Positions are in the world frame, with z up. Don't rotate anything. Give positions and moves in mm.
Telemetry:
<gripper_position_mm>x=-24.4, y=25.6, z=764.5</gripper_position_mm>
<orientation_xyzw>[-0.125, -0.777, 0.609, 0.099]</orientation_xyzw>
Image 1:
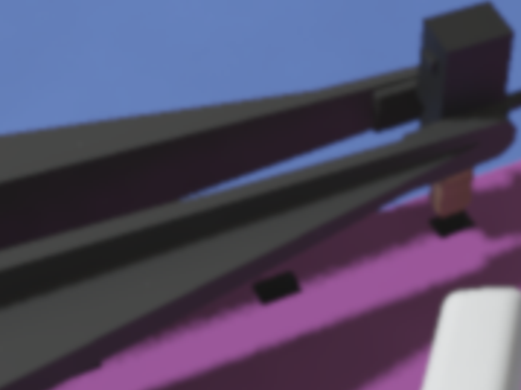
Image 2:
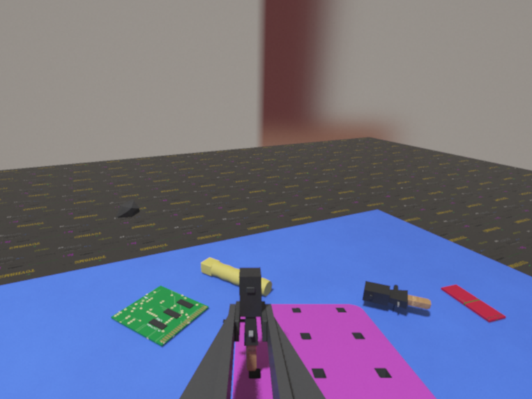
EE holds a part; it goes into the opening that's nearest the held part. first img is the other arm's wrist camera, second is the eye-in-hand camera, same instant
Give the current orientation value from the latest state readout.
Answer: [-0.125, -0.777, 0.609, 0.099]
